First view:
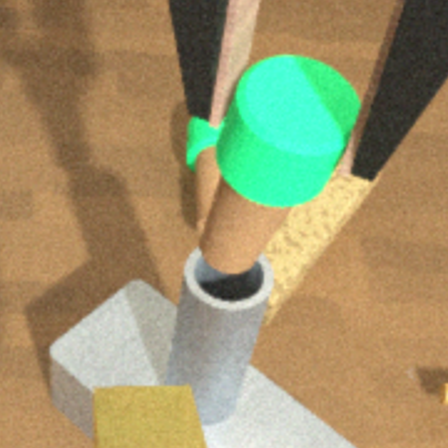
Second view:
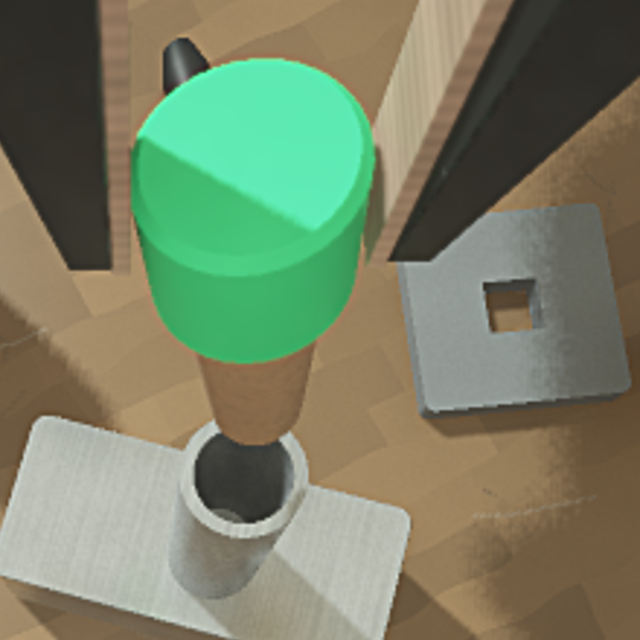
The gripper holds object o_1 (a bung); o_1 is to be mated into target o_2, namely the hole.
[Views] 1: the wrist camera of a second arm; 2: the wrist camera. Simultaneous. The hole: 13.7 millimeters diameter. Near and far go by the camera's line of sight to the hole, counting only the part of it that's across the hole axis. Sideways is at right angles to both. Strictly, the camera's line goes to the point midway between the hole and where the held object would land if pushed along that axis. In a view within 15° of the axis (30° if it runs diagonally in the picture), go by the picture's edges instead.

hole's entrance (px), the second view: (243, 474)
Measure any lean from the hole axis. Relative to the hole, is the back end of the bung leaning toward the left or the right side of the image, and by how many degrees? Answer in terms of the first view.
Toward the right side, 8 degrees
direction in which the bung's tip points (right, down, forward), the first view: [-0.07, 0.44, 0.90]
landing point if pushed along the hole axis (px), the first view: (218, 290)
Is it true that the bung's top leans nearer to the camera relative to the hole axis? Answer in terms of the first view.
yes
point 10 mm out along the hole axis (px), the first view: (236, 241)
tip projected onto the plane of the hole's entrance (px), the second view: (243, 441)
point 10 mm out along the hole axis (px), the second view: (253, 448)
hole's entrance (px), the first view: (229, 273)
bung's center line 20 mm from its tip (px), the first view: (260, 183)
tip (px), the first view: (228, 248)
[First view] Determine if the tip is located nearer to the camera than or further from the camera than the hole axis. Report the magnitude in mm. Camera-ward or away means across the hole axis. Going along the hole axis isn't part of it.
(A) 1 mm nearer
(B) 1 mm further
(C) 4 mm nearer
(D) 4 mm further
C
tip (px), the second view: (256, 403)
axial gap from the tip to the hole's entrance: 13 mm
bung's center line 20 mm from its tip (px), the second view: (253, 310)
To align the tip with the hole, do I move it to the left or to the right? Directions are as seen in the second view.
right
